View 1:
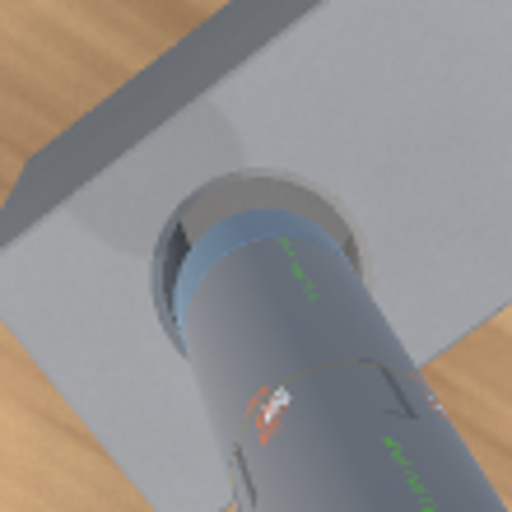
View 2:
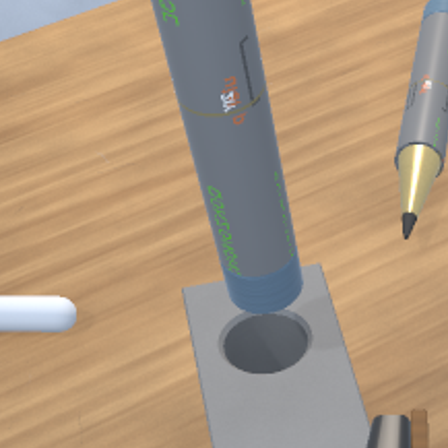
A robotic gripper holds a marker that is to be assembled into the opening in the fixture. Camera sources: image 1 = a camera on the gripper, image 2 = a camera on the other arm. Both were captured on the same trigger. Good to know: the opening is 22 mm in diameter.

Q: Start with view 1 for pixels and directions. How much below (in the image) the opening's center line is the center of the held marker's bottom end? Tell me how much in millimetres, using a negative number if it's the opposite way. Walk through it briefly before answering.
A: Leading end at [264, 298], opening at [262, 280]
Gap along the axis ≈ 19.7 mm
Pushed straight in, it lands at [266, 256]
Its miss has a component of 24.5 px up in the image
Scale that way ≈ 9.08 px/mm
Offset = 24.5 / 9.08 = 2.7 mm
Final answer: -2.7
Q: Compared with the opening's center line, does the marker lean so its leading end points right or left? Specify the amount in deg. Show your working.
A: Leading end at [264, 298]
50 mm back along its center line: [326, 431]
If it were straight, that would be at [256, 436]
The difference has a component of 69.8 px right
At about 11.83 px/mm, that's 69.8 / 11.83 = 5.9 mm
Its tail end leans asin(5.9 / 50) = 7° that way, so its leading end points left
Final answer: left, 7 degrees
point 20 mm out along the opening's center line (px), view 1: [259, 325]
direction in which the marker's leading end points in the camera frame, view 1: [-0.12, -0.40, 0.91]
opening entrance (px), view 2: [265, 339]
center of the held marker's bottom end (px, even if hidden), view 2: [266, 287]
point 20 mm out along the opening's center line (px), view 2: [257, 282]
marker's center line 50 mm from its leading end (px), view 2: [231, 133]
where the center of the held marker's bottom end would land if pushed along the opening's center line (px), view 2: [273, 343]
